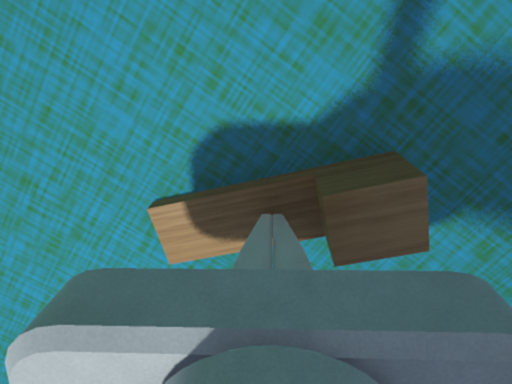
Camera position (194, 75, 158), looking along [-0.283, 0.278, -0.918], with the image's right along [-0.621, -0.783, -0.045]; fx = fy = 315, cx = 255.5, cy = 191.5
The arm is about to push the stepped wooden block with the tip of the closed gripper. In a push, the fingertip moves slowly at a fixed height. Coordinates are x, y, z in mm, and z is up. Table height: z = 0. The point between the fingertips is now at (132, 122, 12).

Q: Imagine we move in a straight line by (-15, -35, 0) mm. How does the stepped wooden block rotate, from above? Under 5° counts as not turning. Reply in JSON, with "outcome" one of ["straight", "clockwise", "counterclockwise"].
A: {"outcome": "straight"}

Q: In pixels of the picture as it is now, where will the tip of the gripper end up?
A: (345, 202)

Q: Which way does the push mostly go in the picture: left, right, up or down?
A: right

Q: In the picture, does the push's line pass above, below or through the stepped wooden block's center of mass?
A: Through it
